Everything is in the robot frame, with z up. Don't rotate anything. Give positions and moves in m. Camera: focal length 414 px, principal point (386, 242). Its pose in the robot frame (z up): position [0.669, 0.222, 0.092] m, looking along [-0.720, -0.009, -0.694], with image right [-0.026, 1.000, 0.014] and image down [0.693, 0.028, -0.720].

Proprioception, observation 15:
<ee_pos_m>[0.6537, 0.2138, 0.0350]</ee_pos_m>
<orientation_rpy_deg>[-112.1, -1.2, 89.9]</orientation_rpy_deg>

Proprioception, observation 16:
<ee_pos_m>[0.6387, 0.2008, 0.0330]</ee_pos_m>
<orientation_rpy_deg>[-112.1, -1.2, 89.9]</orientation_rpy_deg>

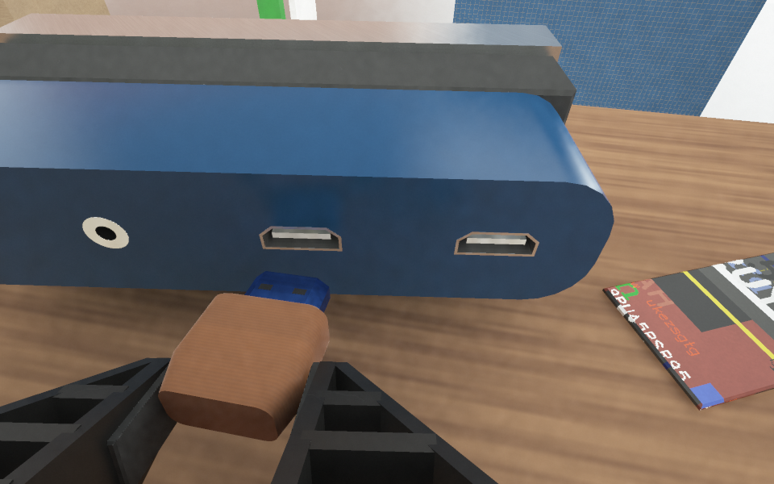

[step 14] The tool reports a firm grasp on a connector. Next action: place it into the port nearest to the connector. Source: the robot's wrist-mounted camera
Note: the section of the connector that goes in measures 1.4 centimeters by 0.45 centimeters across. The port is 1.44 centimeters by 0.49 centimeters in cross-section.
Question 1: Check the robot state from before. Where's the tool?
[0.6387, 0.2008, 0.0330]
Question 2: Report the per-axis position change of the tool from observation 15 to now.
[-0.0150, -0.0130, -0.0020]
